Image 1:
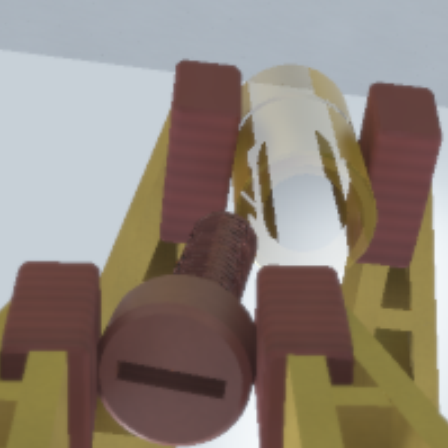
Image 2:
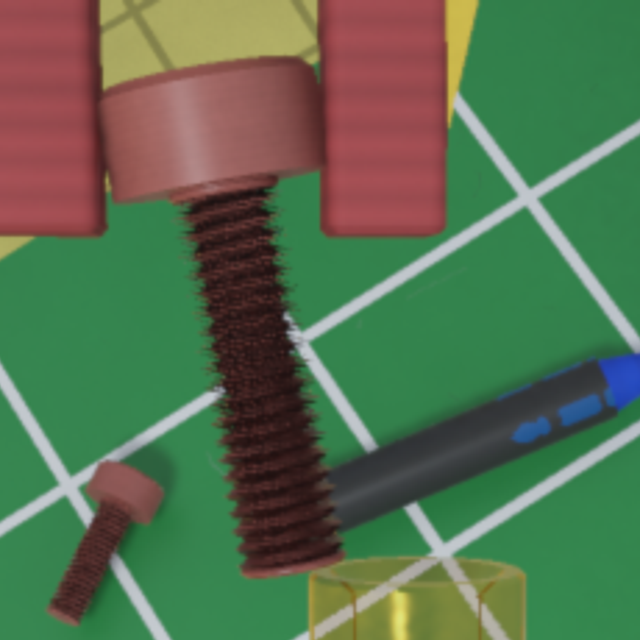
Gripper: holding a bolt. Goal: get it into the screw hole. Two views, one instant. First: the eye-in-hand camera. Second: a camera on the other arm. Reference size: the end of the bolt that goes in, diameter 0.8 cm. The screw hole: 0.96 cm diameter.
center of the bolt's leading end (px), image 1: [224, 242]
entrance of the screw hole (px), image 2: [417, 570]
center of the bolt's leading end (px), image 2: [294, 566]
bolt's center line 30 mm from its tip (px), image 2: [213, 135]
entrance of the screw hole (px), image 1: [306, 218]
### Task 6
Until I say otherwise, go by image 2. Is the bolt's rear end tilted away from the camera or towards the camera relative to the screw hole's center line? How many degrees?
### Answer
towards, 1°
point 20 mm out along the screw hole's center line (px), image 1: [319, 292]
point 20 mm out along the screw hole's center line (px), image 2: [417, 291]
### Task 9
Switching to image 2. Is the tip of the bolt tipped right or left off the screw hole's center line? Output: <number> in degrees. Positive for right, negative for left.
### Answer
10
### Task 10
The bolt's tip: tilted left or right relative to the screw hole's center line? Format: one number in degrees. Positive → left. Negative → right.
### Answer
-10
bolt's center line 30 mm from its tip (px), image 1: [177, 361]
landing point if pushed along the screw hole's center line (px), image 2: [294, 577]
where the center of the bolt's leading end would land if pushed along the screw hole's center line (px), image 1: [224, 239]
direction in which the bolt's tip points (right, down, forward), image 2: [0.17, 0.96, 0.24]
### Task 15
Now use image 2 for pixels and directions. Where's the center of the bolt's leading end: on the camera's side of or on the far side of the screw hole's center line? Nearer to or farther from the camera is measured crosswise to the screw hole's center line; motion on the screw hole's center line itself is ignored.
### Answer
camera's side
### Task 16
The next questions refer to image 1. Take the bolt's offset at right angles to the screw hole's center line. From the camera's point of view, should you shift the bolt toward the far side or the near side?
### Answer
The near side
